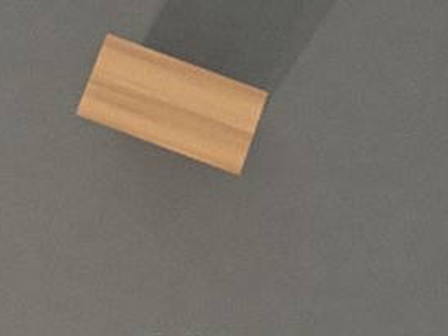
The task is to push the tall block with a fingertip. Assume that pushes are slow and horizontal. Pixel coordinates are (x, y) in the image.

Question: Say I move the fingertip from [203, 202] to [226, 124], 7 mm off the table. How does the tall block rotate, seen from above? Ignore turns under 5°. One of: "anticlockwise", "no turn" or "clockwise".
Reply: anticlockwise

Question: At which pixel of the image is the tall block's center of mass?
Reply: [174, 111]

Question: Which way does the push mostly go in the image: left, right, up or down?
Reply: up
